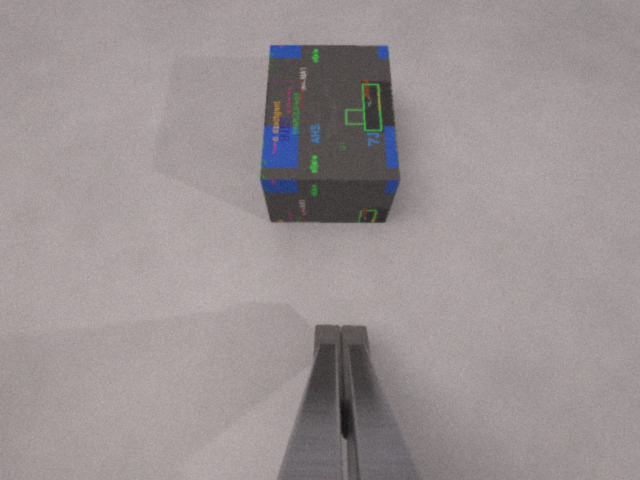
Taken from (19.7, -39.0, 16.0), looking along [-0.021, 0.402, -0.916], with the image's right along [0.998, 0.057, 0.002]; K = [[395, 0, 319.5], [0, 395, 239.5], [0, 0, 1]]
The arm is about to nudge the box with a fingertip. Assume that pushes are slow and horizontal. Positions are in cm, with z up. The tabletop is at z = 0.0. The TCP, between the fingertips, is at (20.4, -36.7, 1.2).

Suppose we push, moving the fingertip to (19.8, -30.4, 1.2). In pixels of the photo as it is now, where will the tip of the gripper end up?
(331, 194)

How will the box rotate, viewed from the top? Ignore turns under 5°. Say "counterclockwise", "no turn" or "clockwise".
no turn

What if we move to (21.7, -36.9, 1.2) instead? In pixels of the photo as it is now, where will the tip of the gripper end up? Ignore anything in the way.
(376, 351)

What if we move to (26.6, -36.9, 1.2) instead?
(511, 361)

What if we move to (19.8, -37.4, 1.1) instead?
(323, 364)

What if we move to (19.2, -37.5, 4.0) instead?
(304, 355)
